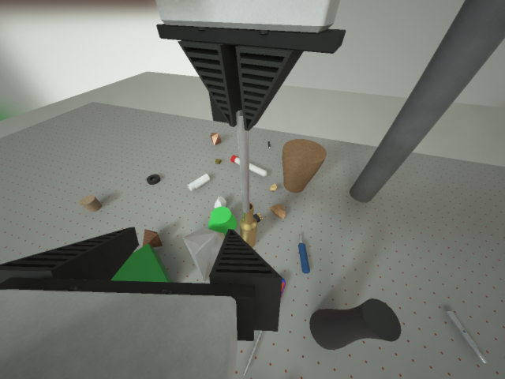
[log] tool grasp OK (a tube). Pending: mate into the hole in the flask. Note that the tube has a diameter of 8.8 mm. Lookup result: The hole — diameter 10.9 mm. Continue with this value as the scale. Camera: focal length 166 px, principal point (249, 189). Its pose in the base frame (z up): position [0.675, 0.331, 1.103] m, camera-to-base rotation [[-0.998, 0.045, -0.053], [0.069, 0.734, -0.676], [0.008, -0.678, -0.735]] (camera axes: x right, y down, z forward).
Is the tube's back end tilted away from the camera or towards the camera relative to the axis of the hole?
Towards
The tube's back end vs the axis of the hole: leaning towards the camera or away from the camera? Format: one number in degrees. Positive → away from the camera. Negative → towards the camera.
-5
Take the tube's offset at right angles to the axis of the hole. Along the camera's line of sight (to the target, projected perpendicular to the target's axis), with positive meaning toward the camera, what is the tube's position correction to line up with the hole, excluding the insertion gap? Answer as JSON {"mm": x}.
{"mm": -6.6}
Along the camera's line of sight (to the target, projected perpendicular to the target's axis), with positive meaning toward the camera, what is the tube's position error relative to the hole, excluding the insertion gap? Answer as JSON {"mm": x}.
{"mm": 6.6}
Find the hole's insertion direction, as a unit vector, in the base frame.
[0.00, 0.00, -1.00]
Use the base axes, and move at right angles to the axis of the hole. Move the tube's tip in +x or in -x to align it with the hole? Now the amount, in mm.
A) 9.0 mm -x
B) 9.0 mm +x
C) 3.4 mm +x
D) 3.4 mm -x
D
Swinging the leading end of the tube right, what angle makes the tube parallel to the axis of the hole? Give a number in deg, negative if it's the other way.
-1
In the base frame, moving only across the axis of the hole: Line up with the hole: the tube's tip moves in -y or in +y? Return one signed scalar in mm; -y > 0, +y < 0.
6.4
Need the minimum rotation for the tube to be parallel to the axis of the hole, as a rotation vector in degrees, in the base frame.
[5, -1, 0]
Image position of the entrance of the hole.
(248, 206)
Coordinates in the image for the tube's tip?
(246, 210)
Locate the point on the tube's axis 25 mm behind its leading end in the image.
(245, 199)
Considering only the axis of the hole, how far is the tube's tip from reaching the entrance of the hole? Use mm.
0.6 mm
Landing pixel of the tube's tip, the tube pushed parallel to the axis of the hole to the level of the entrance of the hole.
(246, 210)
